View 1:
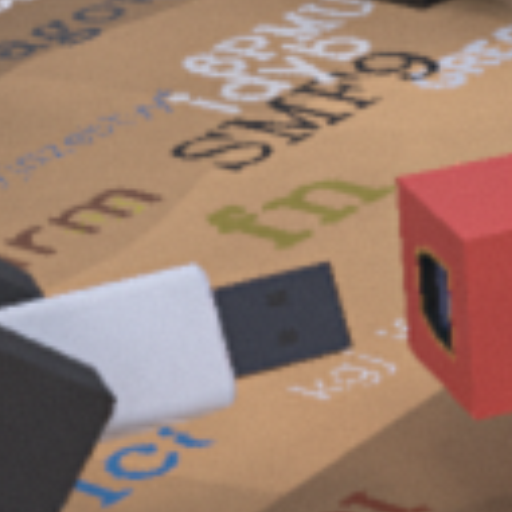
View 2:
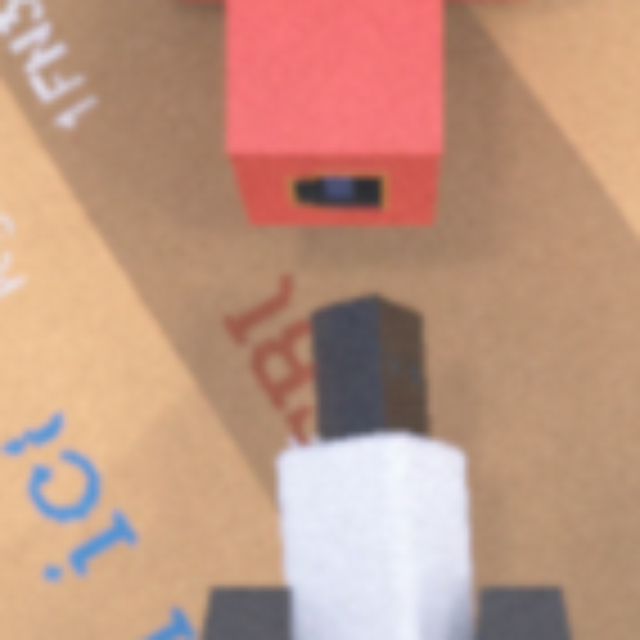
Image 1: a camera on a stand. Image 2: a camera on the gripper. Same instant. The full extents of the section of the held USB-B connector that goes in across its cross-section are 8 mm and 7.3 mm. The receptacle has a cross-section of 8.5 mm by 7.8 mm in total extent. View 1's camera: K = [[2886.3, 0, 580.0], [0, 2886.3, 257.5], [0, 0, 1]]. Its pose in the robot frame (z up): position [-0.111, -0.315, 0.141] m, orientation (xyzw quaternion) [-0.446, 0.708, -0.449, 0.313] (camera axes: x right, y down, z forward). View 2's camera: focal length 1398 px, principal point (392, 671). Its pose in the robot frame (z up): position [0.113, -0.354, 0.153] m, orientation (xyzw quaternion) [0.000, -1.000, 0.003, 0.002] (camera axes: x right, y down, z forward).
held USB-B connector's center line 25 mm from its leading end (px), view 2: (381, 602)
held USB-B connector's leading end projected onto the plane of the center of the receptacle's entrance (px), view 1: (442, 285)
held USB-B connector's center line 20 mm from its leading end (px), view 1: (117, 361)
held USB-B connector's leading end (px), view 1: (330, 309)
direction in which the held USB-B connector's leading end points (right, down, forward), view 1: [0.89, -0.22, 0.41]
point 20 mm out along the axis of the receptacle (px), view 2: (338, 422)
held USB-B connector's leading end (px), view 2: (362, 310)
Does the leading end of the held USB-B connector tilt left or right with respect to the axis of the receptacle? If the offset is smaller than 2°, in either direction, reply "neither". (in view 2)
left
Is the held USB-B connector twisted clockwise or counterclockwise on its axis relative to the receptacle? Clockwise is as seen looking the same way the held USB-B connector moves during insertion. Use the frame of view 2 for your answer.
counterclockwise
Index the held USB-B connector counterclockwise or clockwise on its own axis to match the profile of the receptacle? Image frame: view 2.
clockwise
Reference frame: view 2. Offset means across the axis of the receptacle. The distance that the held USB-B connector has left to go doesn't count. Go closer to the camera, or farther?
Farther.
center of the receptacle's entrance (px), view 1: (435, 297)
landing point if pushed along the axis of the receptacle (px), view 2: (363, 183)
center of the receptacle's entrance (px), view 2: (338, 192)
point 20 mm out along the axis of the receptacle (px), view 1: (226, 342)
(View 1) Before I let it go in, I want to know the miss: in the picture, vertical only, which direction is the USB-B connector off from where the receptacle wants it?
Up
